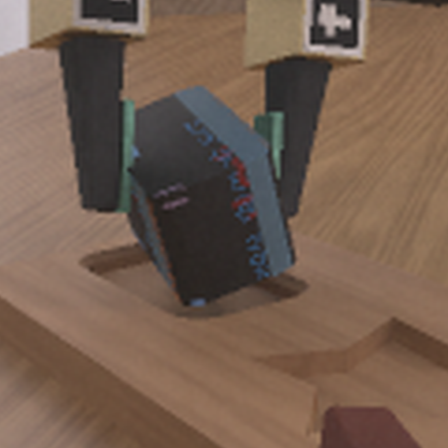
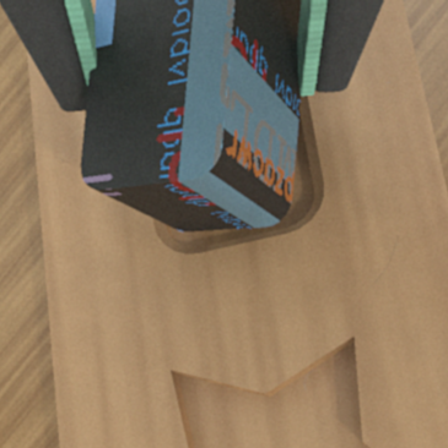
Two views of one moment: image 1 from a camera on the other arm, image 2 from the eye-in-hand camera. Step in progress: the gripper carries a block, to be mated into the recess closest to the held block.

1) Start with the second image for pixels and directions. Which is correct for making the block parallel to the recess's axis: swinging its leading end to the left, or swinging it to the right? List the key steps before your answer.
Leading end at (235, 97)
20 mm back along its center line: (178, 41)
If it were straight, that would be at (210, 22)
The difference has a component of 37.2 px to the left
At about 6.49 px/mm, that's 37.2 / 6.49 = 5.7 mm
Its back end leans asin(5.7 / 20) = 17° that way, so its leading end points to the right
Answer: left

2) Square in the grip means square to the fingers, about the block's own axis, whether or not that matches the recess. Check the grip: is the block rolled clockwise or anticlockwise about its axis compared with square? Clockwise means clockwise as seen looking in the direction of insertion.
clockwise

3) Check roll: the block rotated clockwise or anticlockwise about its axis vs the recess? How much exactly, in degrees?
15° clockwise

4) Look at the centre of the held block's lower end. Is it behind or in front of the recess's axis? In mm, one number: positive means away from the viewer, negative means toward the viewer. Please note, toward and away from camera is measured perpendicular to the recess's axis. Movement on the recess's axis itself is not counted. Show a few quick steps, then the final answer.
The second image: leading end at (235, 97), recess at (221, 109)
The first image: leading end at (208, 242), recess at (187, 273)
Let g be the gap along the axis, d the offset away from the second image's camera, and s the offset to the right in the second image
s ≈ 3.3 mm
In the second image it looks 0.9 mm out along the axis: 0.57 g + 0.82 d - 0.02 s = 0.9
In the first image it looks 6.4 mm out along the axis: 0.95 g + 0.24 d + 0.2 s = 6.4
Solving: g = 7.0 mm, d = -3.7 mm
Answer: -3.7
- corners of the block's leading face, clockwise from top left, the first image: (127, 224), (226, 183), (303, 264), (186, 312)
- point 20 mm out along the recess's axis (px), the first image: (183, 184)
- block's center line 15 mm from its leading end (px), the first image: (190, 182)
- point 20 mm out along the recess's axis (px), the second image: (195, 42)
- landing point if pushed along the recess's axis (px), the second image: (242, 117)
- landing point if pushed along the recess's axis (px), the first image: (208, 272)

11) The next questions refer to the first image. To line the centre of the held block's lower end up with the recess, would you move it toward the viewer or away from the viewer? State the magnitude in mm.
0.6 mm away

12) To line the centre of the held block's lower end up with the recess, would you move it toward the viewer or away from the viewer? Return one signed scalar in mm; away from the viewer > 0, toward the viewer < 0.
0.6

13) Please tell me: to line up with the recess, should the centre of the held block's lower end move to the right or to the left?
left

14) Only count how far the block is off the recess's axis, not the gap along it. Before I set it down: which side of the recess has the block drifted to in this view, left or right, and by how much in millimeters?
Right, 4.9 millimeters
